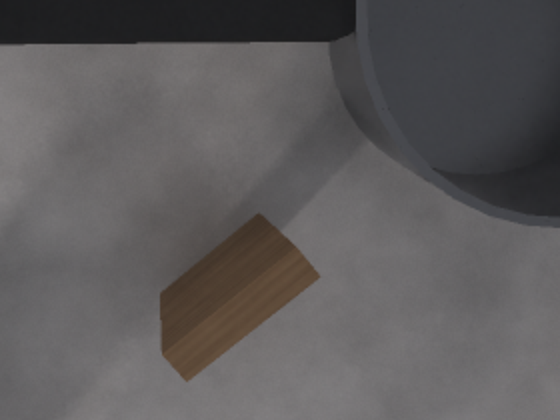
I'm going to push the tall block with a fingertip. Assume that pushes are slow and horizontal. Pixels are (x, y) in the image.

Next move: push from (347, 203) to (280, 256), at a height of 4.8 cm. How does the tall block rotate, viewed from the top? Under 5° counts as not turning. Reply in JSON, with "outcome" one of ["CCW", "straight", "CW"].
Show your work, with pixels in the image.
In the image, it goes mostly left.
The center of mass is at (227, 286). Projected to the push's height, it's at (231, 295).
The push's line passes through the center of mass.
Pushing left, through the center of mass, slides it with almost no turn.
Answer: {"outcome": "straight"}
